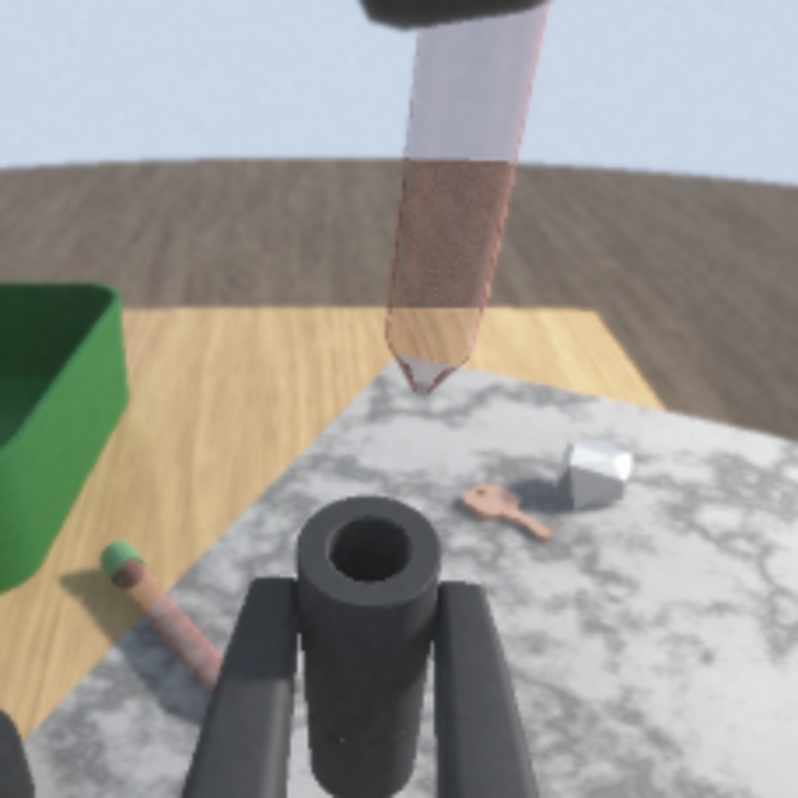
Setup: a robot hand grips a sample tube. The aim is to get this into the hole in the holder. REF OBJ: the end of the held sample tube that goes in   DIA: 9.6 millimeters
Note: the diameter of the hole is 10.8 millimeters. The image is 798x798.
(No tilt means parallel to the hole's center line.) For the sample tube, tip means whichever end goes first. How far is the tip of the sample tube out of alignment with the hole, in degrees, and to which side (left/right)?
3 degrees, left

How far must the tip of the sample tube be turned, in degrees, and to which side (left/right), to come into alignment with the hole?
3 degrees, right

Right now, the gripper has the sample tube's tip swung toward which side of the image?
Left

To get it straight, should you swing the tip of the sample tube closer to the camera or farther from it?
closer

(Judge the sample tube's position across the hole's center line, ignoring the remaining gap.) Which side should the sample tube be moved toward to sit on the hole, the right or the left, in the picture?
left
